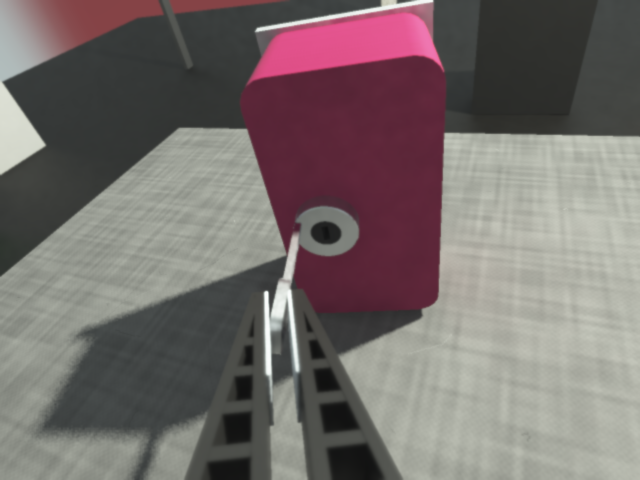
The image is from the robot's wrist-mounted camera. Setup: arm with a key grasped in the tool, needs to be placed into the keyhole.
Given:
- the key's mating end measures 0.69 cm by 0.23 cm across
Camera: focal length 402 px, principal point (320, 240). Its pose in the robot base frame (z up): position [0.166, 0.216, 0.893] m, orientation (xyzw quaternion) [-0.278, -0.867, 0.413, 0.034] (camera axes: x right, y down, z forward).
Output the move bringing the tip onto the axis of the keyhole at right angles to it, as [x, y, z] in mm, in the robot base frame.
[-6.7, 4.9, -11.4]
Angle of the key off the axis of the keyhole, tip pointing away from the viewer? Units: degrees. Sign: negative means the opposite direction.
-1
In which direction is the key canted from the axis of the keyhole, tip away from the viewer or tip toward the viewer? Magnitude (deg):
toward, 1 degree
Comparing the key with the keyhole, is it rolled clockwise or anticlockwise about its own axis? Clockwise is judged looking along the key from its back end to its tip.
clockwise
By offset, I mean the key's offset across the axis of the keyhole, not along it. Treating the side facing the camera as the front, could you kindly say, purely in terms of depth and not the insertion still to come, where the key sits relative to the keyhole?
In front of it
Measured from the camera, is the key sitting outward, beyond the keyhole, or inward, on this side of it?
Inward
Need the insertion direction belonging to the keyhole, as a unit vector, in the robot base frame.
[-0.59, -0.81, 0.00]
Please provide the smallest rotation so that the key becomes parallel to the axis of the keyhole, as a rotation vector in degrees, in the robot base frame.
[1, -1, 1]
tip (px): (298, 224)
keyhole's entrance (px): (326, 233)
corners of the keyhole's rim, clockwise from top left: (321, 226), (327, 226), (330, 239), (324, 239)
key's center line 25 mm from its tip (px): (289, 273)
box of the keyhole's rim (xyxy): [321, 226, 330, 239]
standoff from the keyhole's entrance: 7 mm
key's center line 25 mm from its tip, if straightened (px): (289, 272)
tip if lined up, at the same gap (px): (324, 244)
